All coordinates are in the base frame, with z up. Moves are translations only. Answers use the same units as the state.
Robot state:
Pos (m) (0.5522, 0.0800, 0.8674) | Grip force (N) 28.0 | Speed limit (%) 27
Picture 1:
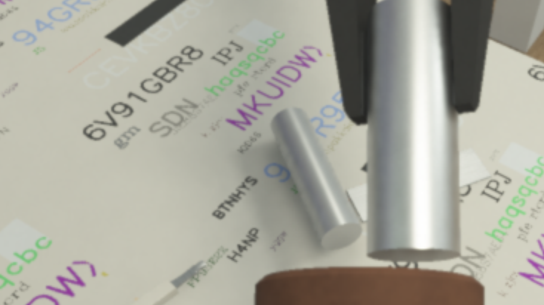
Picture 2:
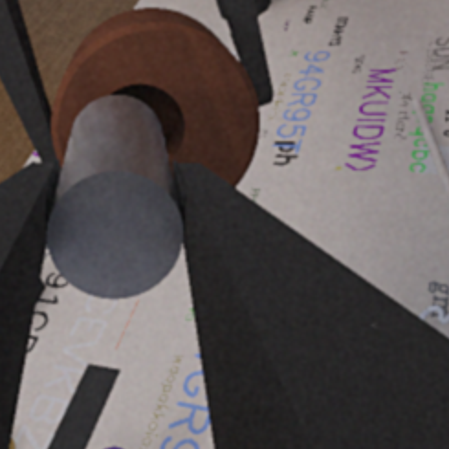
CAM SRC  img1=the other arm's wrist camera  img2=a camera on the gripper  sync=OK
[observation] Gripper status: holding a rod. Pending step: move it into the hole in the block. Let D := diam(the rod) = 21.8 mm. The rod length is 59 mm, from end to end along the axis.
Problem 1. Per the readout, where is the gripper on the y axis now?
0.0800 m
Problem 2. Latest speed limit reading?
27%
